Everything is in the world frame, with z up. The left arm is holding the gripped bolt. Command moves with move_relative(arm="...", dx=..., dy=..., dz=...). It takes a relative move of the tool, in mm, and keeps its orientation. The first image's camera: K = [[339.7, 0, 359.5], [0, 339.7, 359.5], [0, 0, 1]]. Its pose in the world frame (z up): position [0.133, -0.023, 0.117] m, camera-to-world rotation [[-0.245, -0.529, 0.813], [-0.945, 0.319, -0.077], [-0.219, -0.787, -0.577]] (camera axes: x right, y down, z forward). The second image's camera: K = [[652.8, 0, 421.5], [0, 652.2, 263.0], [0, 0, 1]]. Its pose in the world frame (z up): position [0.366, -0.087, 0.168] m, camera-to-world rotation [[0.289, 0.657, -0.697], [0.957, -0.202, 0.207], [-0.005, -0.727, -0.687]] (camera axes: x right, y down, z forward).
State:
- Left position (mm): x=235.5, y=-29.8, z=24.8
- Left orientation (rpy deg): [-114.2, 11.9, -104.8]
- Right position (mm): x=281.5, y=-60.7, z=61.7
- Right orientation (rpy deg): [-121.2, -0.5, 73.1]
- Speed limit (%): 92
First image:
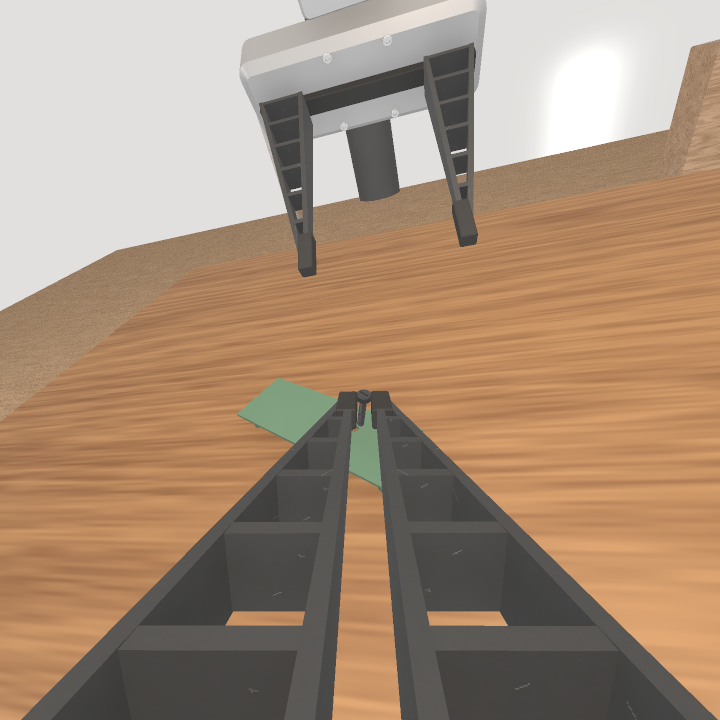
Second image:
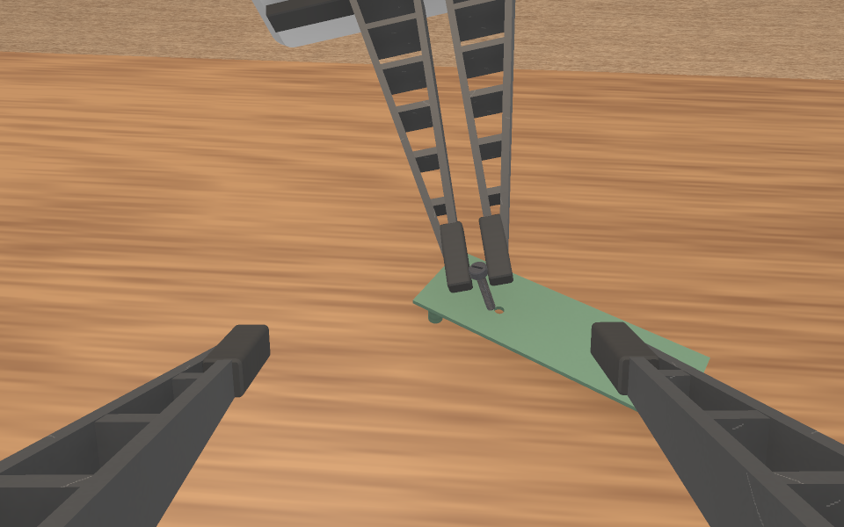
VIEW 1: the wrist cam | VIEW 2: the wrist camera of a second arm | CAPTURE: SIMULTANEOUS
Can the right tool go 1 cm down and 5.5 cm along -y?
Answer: move_relative(arm="right", dx=0.0, dy=-55.0, dz=-10.0)
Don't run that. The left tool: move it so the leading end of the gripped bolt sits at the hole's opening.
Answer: move_relative(arm="left", dx=0.1, dy=2.9, dz=-2.0)
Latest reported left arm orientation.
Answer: [-114.2, 11.9, -104.8]
